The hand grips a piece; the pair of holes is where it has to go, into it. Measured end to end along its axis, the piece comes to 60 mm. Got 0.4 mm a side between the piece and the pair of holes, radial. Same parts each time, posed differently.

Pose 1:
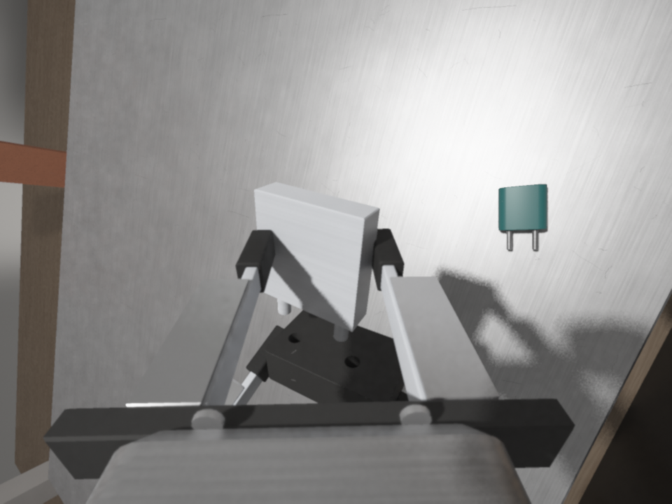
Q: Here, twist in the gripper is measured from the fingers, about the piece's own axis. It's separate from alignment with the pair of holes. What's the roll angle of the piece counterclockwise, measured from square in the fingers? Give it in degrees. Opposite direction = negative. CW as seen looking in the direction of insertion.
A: -32
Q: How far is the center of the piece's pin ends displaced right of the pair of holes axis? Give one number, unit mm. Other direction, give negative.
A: -4.7
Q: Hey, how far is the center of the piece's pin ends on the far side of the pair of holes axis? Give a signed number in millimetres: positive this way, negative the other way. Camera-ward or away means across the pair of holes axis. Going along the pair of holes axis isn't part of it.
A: 3.9
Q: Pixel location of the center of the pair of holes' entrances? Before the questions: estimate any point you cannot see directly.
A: (322, 349)
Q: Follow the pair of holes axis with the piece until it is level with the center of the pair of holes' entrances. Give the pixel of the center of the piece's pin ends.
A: (312, 343)
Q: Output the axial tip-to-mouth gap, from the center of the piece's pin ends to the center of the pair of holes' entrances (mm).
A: 12.2 mm

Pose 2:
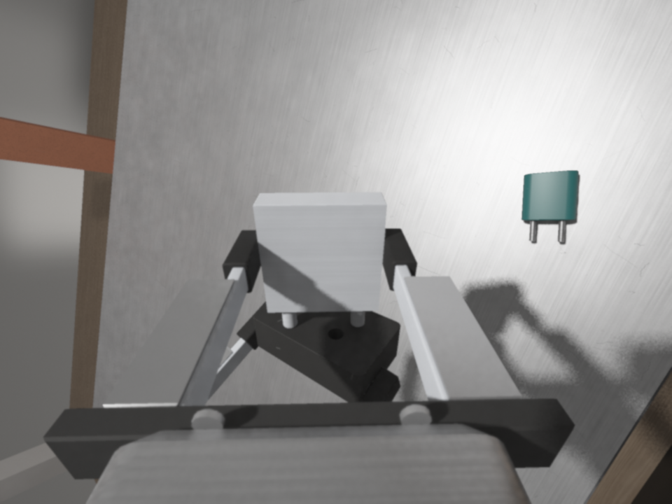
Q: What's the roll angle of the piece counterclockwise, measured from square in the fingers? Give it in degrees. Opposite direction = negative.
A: 0
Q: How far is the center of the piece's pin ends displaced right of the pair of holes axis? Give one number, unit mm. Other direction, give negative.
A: 6.9
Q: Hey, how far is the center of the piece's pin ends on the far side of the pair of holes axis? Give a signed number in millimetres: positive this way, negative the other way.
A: -3.0
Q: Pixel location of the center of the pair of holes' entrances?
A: (308, 320)
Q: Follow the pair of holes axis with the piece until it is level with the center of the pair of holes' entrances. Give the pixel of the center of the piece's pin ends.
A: (324, 323)
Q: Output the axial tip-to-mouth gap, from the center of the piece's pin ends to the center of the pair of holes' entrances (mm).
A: 0.2 mm

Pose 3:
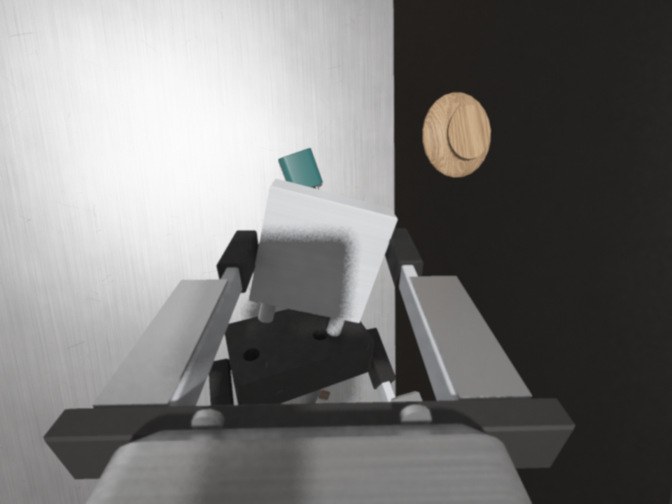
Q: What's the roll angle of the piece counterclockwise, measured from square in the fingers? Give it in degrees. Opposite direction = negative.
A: 1
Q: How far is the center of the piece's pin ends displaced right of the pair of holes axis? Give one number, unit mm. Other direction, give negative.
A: 5.9
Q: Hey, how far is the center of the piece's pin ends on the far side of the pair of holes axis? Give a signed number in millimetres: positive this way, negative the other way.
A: 5.6
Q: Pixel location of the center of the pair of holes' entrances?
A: (287, 344)
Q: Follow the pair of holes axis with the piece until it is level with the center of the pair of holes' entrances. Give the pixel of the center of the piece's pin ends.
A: (300, 333)
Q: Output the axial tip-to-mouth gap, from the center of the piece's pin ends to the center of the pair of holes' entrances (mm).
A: 4.8 mm

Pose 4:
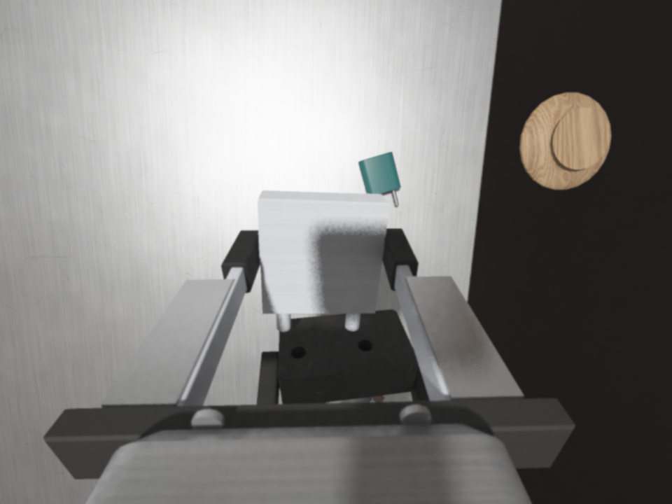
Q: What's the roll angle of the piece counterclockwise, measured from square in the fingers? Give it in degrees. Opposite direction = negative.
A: 4
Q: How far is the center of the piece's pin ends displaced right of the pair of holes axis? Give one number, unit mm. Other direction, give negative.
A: -6.2
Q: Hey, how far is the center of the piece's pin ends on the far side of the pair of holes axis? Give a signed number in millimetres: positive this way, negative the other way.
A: 3.7
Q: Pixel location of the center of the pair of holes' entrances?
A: (332, 348)
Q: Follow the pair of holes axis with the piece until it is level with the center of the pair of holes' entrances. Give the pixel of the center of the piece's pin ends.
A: (318, 343)
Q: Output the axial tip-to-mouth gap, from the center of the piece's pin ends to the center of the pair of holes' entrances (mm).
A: 9.8 mm

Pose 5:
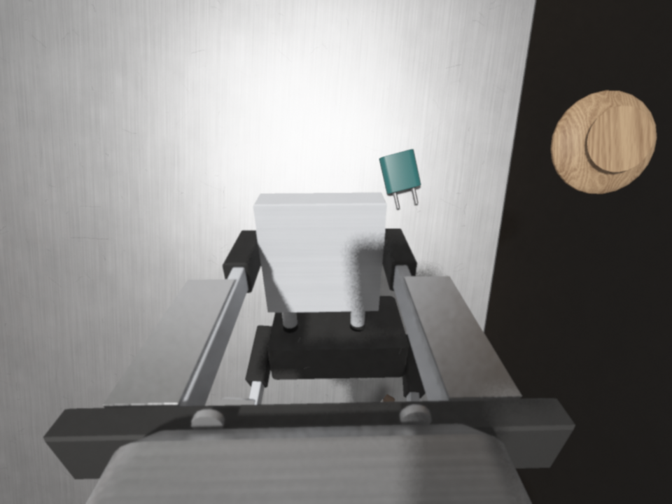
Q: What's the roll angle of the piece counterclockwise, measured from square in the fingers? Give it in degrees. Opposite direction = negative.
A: 0
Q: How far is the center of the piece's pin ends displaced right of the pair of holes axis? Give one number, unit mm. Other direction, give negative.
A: 0.0
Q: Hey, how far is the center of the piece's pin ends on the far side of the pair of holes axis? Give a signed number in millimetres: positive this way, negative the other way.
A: 0.0
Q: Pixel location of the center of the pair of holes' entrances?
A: (324, 327)
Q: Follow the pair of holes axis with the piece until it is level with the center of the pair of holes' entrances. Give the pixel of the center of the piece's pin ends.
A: (324, 327)
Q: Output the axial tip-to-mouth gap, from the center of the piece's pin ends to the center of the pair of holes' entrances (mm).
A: 2.1 mm
